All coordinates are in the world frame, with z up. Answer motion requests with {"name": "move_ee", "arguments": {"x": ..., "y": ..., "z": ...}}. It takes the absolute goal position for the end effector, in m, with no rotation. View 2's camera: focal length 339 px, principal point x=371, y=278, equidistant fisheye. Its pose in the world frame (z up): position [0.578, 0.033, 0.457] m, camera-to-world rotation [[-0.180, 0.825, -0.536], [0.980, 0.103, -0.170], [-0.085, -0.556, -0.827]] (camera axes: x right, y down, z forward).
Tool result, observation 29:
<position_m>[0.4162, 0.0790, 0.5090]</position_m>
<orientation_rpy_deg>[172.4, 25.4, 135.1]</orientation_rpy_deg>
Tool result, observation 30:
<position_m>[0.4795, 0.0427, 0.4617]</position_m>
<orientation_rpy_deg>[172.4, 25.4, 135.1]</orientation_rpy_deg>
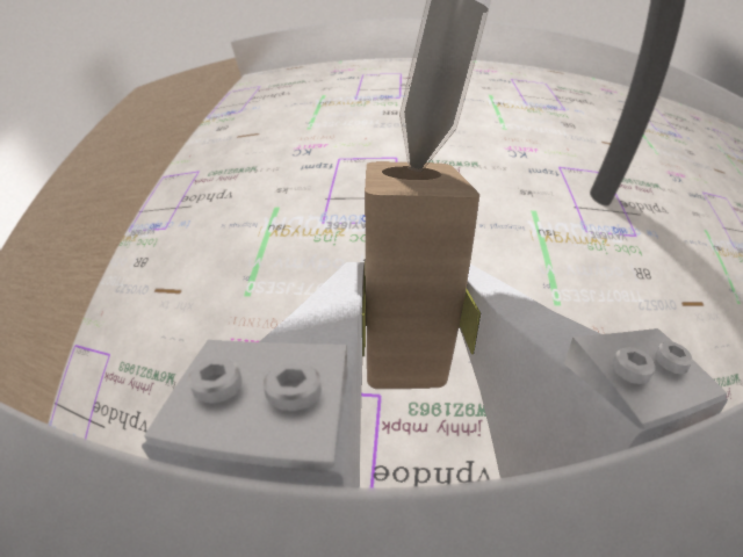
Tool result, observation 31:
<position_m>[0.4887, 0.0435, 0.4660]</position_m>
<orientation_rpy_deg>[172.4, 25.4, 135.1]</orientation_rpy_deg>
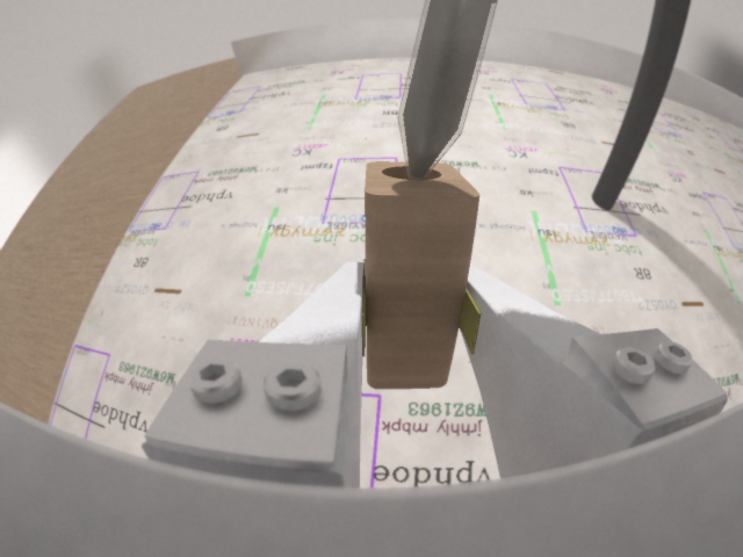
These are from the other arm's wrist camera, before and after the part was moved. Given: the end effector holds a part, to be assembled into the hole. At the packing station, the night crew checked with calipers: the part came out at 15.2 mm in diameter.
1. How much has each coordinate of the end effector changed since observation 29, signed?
[0.0725, -0.0355, -0.0430]

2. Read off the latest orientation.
[172.4, 25.4, 135.1]

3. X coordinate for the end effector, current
0.4887 m

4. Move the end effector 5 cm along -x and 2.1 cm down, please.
{"name": "move_ee", "arguments": {"x": 0.4387, "y": 0.0435, "z": 0.4450}}
